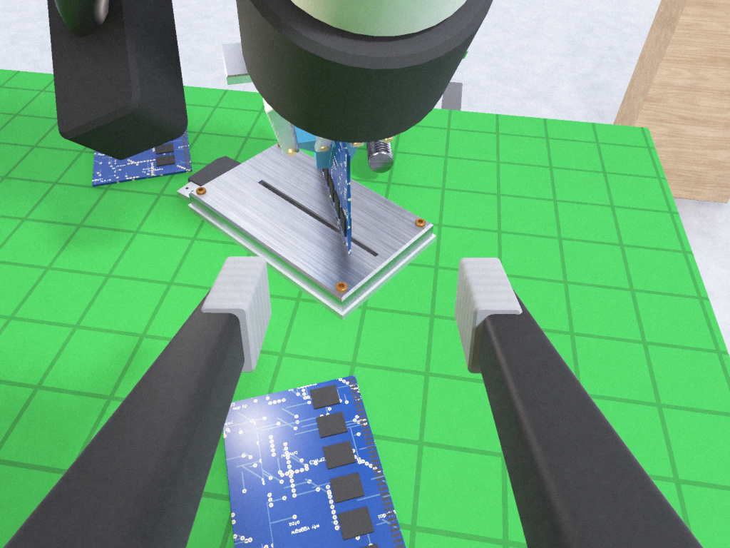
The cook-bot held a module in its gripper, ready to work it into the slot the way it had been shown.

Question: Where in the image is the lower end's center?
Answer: (331, 199)
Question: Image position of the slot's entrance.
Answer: (315, 215)
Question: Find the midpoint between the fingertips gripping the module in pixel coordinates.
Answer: (329, 147)
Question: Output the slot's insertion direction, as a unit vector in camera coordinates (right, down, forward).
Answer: [-0.01, 0.68, 0.73]
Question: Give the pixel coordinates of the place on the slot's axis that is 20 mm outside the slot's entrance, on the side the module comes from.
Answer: (313, 187)
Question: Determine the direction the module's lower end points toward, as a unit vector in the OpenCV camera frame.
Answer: [-0.01, 0.68, 0.73]
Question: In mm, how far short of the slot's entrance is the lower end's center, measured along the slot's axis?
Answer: 4.0 mm
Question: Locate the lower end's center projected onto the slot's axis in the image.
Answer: (314, 210)
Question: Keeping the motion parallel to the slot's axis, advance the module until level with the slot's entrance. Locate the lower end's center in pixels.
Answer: (331, 205)
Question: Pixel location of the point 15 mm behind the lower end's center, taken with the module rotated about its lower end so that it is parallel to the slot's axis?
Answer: (330, 178)
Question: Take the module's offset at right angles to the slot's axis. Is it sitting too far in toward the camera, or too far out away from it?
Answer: Too far out away from it
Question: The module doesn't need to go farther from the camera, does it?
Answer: No, it doesn't.
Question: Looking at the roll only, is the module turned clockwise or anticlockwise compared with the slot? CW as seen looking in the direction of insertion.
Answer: clockwise
